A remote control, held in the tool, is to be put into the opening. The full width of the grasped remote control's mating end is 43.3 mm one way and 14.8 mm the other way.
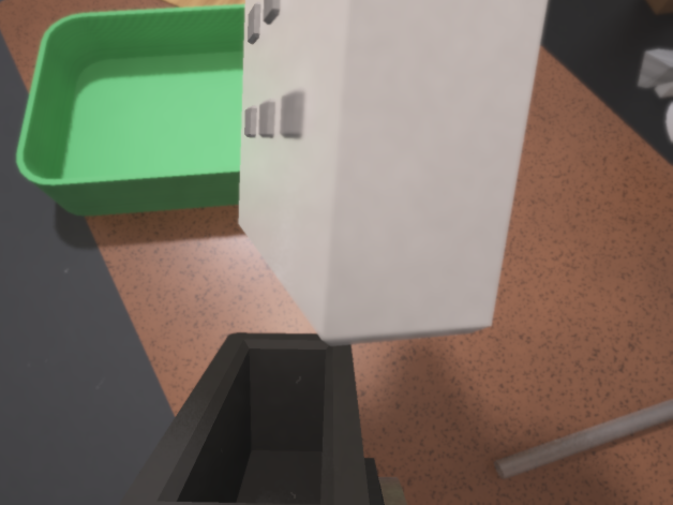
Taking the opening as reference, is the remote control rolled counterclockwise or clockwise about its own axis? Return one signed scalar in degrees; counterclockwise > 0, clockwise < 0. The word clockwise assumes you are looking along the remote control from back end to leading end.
20
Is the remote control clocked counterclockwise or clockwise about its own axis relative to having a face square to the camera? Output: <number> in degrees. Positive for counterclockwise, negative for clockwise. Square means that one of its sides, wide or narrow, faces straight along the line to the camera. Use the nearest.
20
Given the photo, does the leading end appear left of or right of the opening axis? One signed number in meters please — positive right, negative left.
0.0071
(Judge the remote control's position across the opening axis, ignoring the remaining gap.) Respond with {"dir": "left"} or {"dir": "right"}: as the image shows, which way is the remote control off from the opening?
{"dir": "right"}
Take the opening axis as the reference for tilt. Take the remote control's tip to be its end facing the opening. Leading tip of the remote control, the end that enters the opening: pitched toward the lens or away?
Away
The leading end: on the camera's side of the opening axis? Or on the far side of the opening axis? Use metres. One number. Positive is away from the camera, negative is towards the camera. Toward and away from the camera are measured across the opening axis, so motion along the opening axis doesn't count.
-0.0171
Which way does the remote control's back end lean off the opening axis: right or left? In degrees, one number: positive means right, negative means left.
4
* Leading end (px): (322, 266)
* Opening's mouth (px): (273, 394)
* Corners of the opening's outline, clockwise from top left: (249, 342), (325, 343), (320, 494), (174, 491)
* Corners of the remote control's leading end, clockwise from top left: (246, 231), (318, 232), (469, 333), (330, 345)
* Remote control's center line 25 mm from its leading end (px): (338, 51)
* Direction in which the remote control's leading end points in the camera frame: [-0.07, 0.97, 0.22]
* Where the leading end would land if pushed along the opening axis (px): (320, 458)
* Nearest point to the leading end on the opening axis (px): (271, 244)
